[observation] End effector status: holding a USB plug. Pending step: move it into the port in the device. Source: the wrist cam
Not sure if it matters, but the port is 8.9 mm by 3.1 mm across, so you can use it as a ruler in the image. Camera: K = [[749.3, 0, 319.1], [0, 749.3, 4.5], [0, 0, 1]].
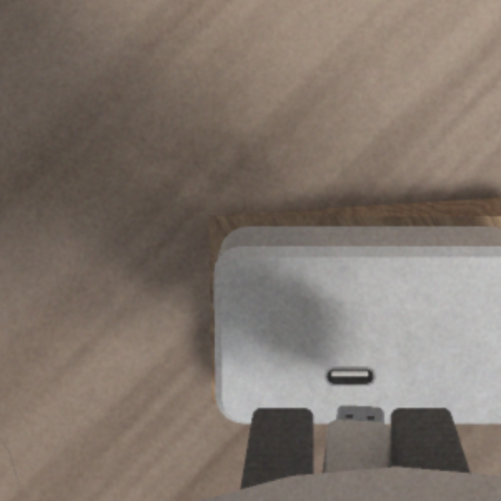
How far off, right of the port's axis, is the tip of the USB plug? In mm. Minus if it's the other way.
1.4
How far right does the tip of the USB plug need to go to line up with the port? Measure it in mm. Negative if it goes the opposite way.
-1.4
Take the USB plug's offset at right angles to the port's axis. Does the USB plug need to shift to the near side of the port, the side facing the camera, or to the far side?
near
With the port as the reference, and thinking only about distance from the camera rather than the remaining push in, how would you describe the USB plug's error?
Further from the camera than the target
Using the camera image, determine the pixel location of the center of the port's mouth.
(350, 376)
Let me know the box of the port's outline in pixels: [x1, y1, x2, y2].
[326, 368, 373, 384]
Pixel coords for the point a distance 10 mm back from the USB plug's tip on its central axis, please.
(358, 451)
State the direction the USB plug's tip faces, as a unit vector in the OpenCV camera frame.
[0.09, -0.11, 0.99]
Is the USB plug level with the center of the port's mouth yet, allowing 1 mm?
No
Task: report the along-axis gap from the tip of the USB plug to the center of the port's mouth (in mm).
9.5 mm
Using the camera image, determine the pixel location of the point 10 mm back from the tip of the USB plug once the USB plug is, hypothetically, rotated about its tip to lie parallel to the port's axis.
(364, 451)
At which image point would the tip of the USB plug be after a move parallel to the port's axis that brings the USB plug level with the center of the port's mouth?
(357, 379)
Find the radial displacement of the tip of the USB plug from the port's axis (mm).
1.6 mm
